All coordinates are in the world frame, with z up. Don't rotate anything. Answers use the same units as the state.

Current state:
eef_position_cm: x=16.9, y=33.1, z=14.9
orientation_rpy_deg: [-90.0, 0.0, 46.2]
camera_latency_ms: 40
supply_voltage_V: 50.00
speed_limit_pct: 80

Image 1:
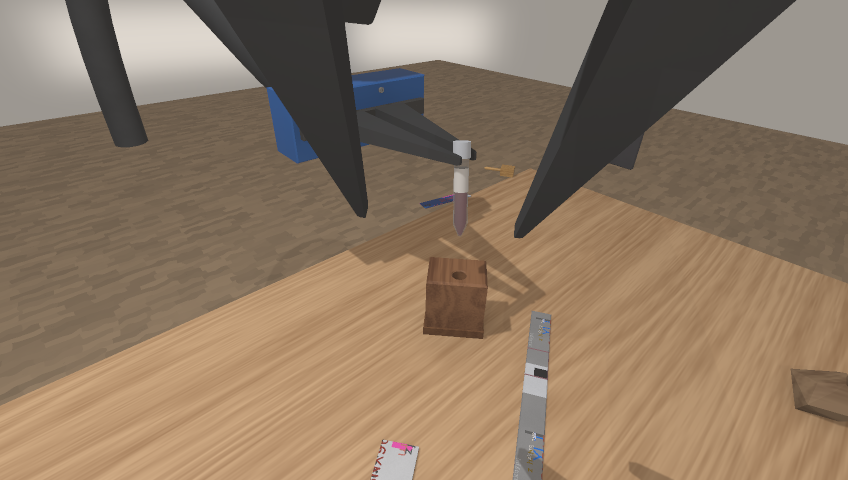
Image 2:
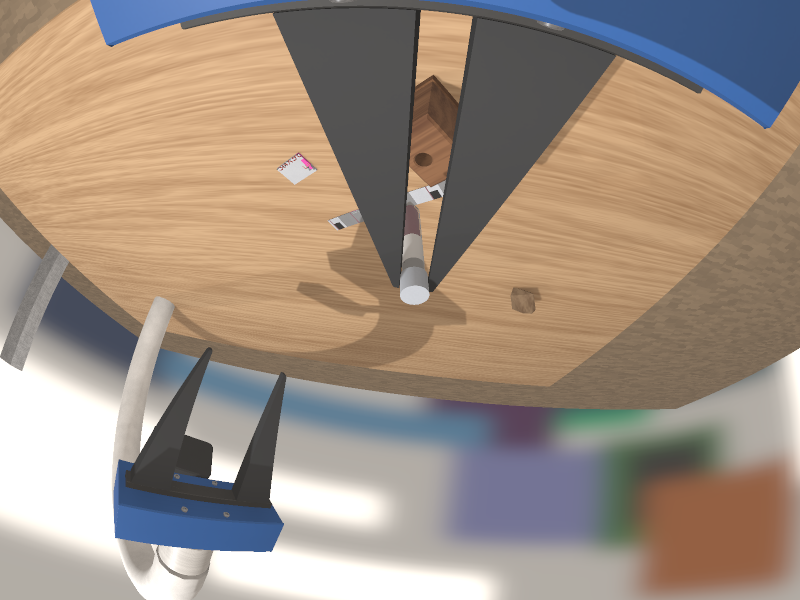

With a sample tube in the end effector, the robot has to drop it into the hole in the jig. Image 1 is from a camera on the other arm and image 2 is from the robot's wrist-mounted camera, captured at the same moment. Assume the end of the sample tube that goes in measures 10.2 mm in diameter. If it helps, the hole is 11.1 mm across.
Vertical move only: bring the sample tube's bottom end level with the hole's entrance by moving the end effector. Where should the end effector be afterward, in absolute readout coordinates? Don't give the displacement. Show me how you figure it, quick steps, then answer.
Now at x=16.9, y=33.1, z=14.9
Move by x=0.0, y=0.0, z=-3.8
x: 16.9 + 0.0 = 16.9
y: 33.1 + 0.0 = 33.1
z: 14.9 - 3.8 = 11.1
=> x=16.9, y=33.1, z=11.1
